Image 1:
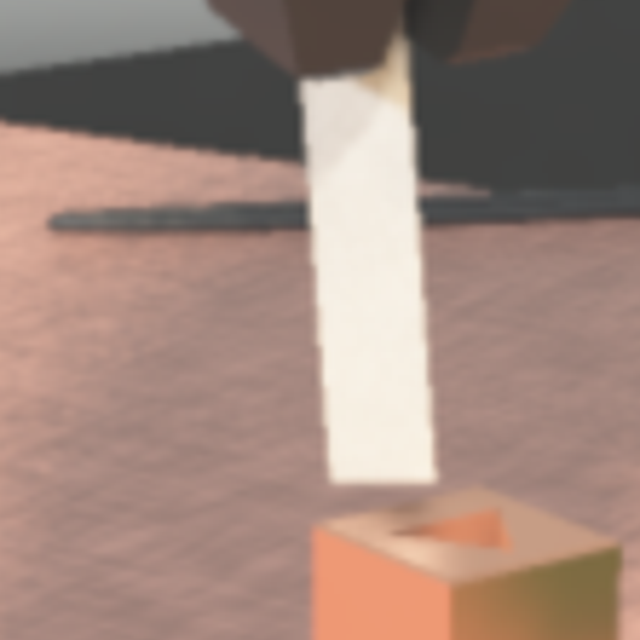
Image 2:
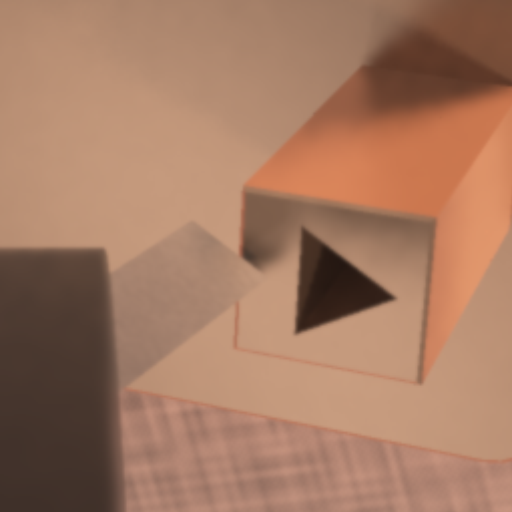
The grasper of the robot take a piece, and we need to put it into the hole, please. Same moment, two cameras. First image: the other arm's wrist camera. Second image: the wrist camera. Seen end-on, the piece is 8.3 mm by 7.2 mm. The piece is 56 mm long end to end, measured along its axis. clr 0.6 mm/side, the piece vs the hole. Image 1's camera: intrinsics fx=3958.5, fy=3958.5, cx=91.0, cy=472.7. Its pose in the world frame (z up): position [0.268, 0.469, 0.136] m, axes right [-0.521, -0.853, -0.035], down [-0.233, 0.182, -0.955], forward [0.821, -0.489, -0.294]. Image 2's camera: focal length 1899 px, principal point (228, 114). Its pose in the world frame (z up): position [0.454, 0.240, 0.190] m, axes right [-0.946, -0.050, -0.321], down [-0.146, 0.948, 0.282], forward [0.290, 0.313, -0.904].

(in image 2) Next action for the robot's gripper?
Tilt the piece's rear end 7° to the right, pivoting on its tip. Roll it 4° clockwise, as seen from its rear end. Shift the piece 9.6 mm to the right and 1.0 mm toward the bottom of the picture. Then guide it straight in.
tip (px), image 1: (394, 475)
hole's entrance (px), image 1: (465, 530)
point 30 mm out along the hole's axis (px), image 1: (462, 128)
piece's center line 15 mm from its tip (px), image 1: (380, 277)
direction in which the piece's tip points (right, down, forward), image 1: [0.08, 0.98, 0.18]
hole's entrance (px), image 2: (331, 286)
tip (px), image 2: (217, 269)
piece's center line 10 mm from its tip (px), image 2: (163, 308)
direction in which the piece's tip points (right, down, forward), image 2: [0.43, -0.24, 0.87]
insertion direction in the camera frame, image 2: [0.32, -0.28, 0.90]
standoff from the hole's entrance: 1.8 mm
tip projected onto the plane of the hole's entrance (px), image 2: (224, 262)
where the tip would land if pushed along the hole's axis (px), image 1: (394, 498)

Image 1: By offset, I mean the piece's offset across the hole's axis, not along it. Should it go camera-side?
Yes.

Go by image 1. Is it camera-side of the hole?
No.
